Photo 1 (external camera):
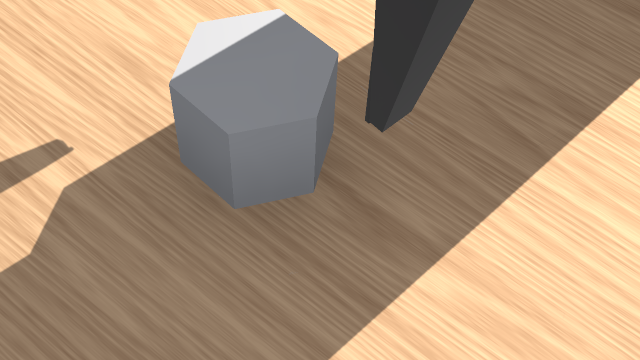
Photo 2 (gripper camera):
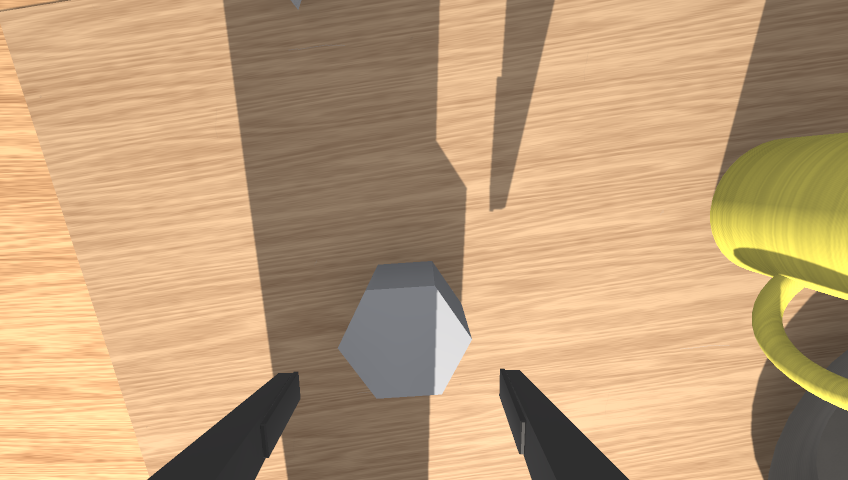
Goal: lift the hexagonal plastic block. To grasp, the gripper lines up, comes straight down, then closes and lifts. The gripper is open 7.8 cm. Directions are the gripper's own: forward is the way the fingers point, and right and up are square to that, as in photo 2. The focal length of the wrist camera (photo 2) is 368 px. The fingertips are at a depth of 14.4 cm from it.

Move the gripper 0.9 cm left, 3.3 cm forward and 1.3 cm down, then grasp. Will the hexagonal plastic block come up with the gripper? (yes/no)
no

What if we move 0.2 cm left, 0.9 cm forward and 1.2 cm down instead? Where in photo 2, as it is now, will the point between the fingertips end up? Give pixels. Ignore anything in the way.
(396, 398)
